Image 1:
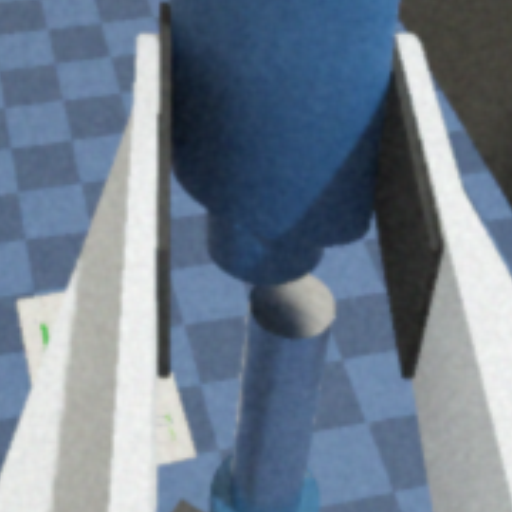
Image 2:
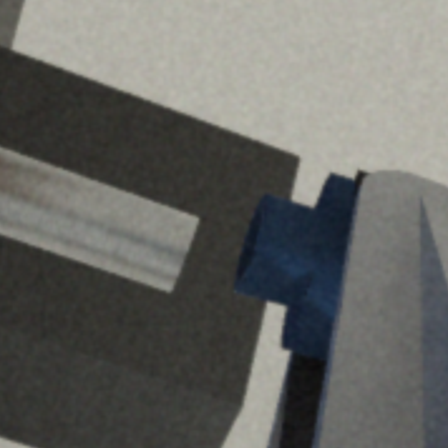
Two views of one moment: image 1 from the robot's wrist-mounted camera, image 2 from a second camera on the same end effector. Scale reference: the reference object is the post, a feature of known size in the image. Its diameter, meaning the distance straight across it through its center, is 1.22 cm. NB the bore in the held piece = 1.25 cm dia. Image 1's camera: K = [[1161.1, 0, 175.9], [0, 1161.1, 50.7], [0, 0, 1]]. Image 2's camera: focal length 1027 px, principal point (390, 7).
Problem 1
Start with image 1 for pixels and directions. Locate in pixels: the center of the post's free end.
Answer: (291, 303)
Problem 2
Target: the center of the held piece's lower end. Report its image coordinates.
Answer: (265, 243)
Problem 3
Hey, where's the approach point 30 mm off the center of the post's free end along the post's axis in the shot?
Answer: (312, 152)
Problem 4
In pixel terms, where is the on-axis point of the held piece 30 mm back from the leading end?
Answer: (274, 69)
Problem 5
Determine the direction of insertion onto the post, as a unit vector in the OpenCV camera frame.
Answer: [-0.02, 0.77, 0.64]
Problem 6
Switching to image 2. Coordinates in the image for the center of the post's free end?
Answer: (184, 254)
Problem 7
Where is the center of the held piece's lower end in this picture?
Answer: (250, 242)
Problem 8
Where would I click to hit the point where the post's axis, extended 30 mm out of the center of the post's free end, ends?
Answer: (359, 315)
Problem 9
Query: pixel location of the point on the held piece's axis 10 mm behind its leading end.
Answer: (308, 258)
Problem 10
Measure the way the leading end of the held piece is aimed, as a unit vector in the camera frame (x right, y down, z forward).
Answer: [-0.93, -0.32, -0.19]
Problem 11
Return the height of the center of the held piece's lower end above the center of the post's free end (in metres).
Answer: 0.0091 m
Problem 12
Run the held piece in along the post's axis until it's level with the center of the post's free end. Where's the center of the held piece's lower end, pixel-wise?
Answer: (196, 223)
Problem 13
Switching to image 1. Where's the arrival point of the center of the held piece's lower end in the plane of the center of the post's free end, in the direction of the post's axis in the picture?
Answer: (260, 285)
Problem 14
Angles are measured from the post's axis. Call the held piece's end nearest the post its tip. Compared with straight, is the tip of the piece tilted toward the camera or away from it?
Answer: The tip is tilted 4° toward the camera.
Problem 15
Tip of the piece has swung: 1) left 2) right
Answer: 2
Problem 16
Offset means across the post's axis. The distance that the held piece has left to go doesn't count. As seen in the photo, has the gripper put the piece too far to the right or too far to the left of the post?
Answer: It has put it too far to the left.
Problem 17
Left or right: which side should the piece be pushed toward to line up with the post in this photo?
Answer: right
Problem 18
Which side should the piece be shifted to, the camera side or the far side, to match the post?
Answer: The camera side, 2.4 mm.
